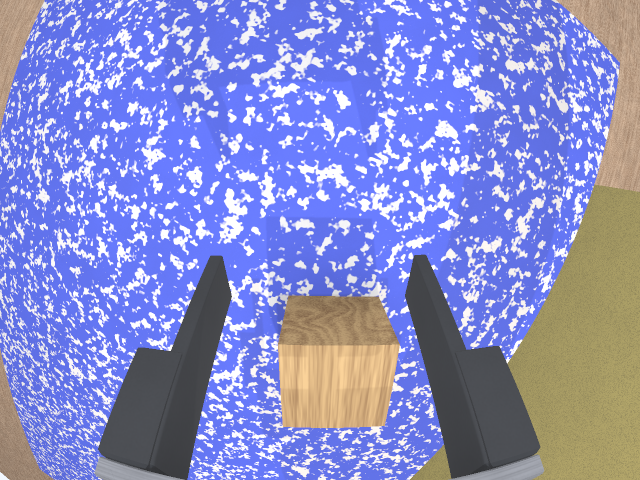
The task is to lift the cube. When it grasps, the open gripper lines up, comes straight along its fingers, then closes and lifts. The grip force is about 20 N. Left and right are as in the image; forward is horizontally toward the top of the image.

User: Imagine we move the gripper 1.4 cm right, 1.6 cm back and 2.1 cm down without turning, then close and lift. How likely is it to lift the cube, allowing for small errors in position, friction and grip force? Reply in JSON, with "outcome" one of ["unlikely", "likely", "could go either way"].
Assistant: {"outcome": "unlikely"}

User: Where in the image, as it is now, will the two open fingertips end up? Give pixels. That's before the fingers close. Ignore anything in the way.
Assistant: (268, 292) and (419, 290)

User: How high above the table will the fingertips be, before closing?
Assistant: 5.0 cm

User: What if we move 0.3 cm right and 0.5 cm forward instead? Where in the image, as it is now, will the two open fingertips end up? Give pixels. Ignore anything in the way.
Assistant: (234, 264) and (416, 263)

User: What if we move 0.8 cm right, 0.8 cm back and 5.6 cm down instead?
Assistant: (267, 256) and (394, 256)
